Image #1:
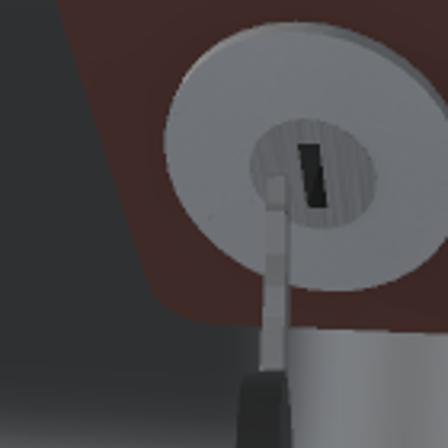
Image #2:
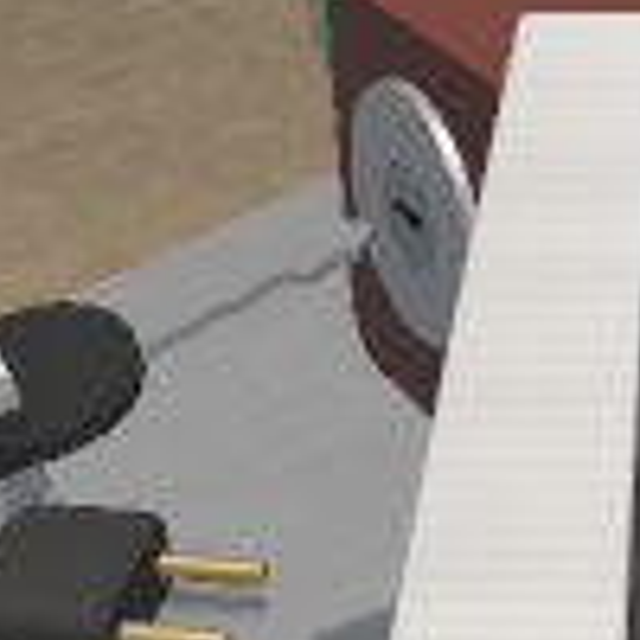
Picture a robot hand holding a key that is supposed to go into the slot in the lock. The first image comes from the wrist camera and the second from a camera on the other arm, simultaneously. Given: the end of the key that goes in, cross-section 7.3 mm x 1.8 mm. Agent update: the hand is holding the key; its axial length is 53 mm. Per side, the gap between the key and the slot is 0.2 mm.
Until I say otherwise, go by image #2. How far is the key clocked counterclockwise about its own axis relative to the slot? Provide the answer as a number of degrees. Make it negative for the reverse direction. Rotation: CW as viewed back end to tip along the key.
-5
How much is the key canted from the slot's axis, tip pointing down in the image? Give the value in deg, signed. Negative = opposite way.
-8
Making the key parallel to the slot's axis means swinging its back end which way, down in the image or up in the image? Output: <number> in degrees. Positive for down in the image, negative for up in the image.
-8
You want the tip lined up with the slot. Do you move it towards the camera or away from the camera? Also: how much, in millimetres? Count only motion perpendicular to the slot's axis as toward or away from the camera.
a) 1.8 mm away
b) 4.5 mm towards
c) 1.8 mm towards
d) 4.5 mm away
d
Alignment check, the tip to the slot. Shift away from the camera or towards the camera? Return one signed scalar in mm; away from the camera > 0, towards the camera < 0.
4.5
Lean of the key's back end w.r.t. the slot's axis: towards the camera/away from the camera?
Away
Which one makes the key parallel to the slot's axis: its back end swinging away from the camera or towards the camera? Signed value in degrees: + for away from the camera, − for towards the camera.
-6
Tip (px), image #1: [279, 182]
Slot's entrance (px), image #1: [313, 176]
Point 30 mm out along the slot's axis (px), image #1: [253, 391]
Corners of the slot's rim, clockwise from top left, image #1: [297, 143], [319, 143], [327, 207], [307, 207]
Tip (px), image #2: [370, 231]
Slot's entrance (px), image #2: [408, 215]
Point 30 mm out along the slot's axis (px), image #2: [164, 283]
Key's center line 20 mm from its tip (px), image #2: [208, 303]
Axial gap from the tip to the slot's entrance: 6.8 mm
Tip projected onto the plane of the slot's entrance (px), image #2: [424, 216]
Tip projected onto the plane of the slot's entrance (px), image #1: [292, 140]
